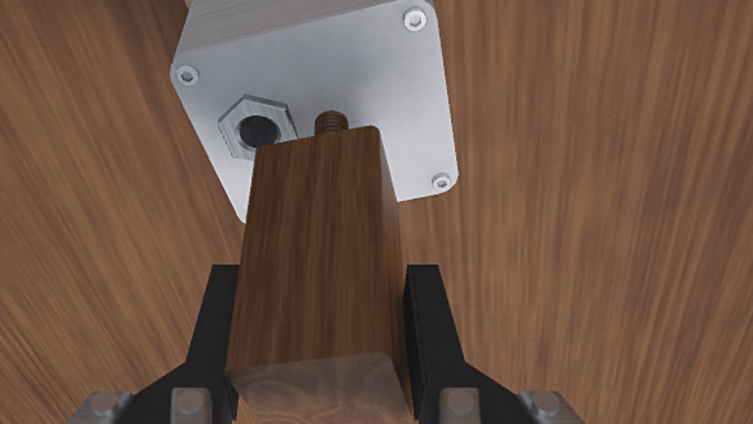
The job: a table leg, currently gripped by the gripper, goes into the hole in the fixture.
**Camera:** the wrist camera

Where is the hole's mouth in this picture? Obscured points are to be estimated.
(258, 134)
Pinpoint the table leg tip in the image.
(331, 123)
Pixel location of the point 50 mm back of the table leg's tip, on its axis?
(327, 259)
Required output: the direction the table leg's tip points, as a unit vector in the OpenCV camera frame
[0.02, -0.78, 0.63]
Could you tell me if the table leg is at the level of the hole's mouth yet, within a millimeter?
yes
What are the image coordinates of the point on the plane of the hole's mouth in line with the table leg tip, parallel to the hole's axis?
(331, 122)
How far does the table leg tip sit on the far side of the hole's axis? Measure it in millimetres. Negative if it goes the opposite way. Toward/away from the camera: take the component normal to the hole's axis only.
-6
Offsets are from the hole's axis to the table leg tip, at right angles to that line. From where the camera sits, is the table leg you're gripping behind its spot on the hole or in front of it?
In front
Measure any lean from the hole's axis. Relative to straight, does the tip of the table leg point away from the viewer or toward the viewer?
toward
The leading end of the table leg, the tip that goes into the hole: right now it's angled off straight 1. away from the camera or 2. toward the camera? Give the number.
2
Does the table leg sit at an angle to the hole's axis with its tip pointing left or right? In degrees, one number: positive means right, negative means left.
1
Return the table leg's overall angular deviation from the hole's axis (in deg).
4°
